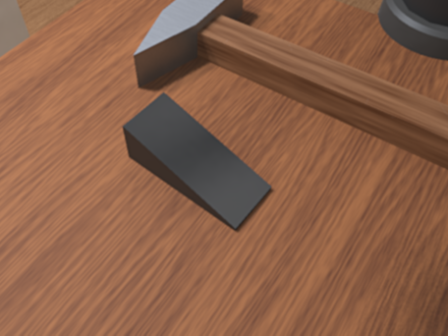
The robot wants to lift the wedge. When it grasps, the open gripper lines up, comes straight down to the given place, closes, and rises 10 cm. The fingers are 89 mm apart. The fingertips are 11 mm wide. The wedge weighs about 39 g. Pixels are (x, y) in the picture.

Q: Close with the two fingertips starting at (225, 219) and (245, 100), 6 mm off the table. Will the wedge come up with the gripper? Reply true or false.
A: false
